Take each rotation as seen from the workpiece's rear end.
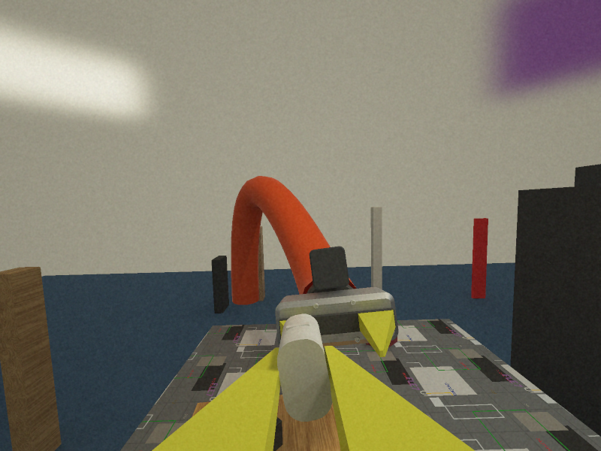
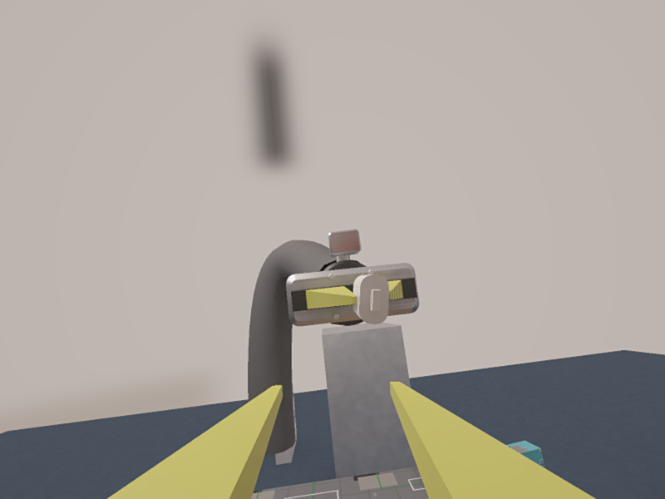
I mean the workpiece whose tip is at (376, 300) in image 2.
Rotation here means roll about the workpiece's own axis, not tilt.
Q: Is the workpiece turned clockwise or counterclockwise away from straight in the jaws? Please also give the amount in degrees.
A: 9° counterclockwise
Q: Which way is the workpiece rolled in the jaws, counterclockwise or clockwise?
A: Counterclockwise
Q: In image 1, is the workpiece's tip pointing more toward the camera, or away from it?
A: Away
